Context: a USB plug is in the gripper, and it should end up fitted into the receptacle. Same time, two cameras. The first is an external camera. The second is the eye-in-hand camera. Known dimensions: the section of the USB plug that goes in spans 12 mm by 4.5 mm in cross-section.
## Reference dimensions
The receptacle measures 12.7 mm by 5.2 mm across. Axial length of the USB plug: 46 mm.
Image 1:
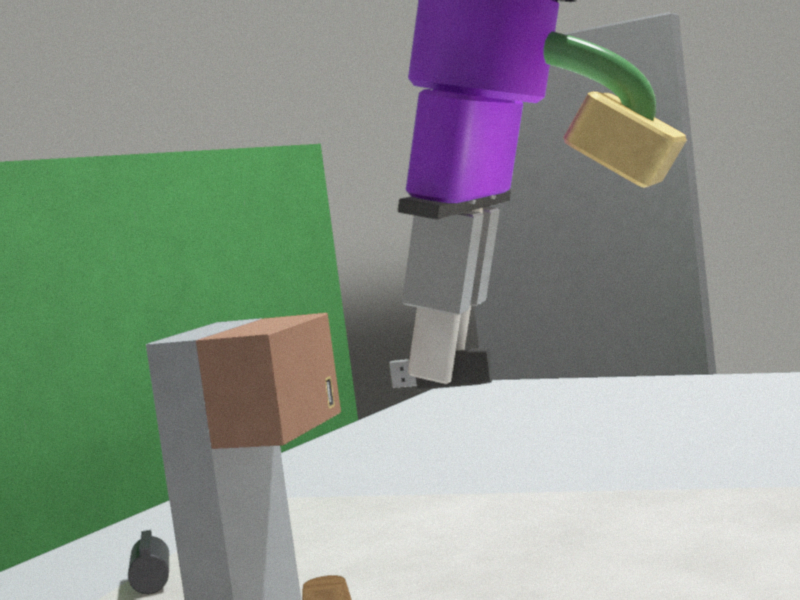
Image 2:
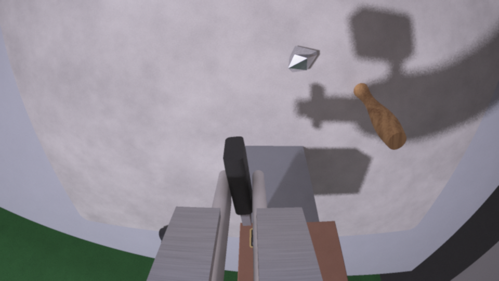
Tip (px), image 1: [391, 374]
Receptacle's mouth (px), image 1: [329, 392]
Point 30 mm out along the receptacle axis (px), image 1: [388, 388]
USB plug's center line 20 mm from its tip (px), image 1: [433, 370]
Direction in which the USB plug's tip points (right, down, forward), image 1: [-0.96, 0.10, 0.24]
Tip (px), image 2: [247, 216]
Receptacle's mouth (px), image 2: [255, 237]
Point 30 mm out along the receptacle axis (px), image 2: [256, 208]
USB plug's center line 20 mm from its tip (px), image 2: [242, 191]
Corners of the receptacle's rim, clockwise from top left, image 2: [251, 229], [259, 229], [259, 246], [251, 246]
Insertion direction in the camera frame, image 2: [0.00, 0.80, 0.60]
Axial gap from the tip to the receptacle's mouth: 30 mm
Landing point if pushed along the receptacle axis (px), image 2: [247, 245]
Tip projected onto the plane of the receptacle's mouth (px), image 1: [332, 378]
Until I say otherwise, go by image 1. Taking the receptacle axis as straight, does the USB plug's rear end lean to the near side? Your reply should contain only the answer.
No
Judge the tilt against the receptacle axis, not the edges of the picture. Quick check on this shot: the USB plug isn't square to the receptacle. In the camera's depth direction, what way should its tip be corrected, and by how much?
Away from the camera, 6°
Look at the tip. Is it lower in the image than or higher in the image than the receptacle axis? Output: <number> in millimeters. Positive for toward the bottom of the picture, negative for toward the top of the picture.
-6
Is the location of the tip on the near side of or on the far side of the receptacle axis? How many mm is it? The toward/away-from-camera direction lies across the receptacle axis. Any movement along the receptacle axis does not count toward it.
Far side, 4 mm
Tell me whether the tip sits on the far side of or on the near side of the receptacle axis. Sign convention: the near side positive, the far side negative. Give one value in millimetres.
-4
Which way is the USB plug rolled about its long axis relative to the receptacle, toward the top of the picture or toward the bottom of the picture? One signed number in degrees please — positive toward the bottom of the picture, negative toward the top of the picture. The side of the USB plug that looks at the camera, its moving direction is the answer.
1
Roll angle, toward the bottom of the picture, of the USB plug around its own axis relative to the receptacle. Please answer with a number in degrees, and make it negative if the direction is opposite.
1
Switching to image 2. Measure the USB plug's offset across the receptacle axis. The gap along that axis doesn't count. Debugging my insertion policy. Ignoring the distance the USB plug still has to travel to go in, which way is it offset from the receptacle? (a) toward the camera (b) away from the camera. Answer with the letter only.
a
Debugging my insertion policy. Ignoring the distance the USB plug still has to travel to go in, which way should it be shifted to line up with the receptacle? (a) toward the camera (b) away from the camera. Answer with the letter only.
b
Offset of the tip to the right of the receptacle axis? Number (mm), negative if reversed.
-5
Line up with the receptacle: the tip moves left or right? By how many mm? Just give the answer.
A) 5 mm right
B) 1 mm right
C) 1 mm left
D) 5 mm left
A
